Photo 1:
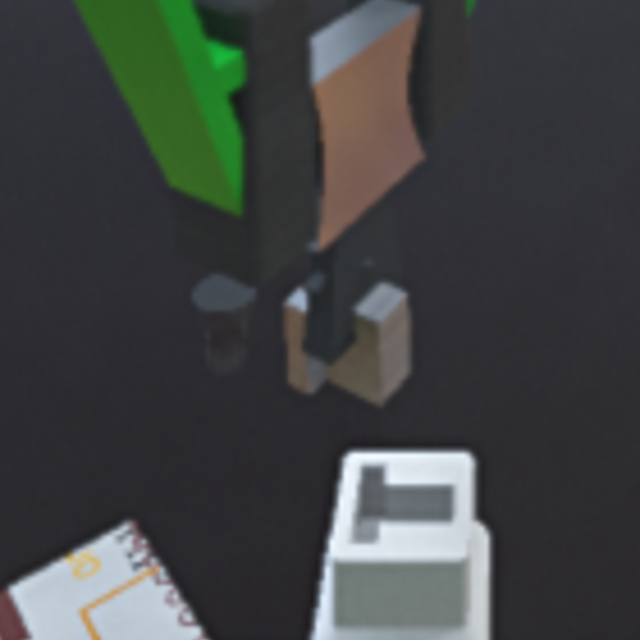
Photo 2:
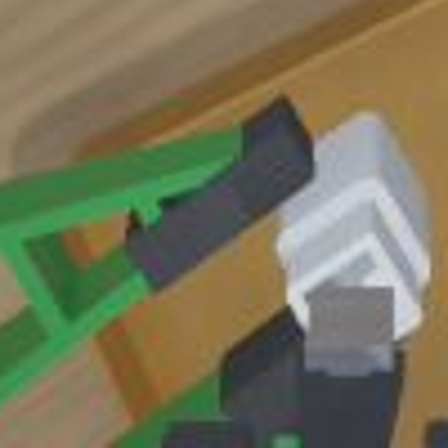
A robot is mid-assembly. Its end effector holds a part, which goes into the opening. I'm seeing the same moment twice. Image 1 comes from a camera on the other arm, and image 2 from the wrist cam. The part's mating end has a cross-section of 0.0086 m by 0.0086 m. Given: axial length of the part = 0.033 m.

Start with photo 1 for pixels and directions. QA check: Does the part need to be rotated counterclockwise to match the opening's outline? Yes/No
Yes
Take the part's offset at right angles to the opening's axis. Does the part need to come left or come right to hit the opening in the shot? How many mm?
Right, 4.1 mm
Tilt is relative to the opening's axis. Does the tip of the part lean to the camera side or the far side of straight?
It leans to the far side, by 5°.
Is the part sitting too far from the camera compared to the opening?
Yes
